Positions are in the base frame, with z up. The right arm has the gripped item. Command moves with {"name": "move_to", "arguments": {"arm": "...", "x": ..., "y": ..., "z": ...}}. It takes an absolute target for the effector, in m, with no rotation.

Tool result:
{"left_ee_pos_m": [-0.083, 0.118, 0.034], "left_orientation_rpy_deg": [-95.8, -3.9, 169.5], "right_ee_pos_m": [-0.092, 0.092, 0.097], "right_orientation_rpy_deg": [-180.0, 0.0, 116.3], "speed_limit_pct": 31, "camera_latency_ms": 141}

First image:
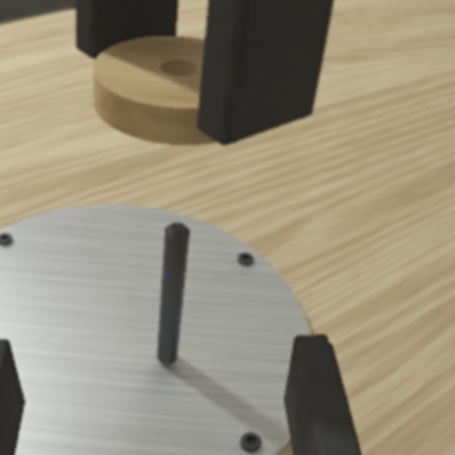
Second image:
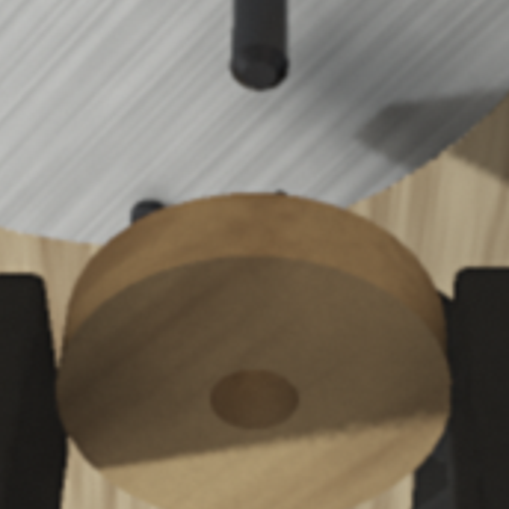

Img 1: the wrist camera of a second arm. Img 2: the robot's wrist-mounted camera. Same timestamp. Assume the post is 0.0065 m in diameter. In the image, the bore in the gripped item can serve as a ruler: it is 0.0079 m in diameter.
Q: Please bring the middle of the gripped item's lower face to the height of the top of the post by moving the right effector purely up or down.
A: {"name": "move_to", "arguments": {"arm": "right", "x": -0.092, "y": 0.092, "z": 0.062}}
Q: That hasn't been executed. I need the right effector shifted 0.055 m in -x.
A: {"name": "move_to", "arguments": {"arm": "right", "x": -0.147, "y": 0.092, "z": 0.097}}
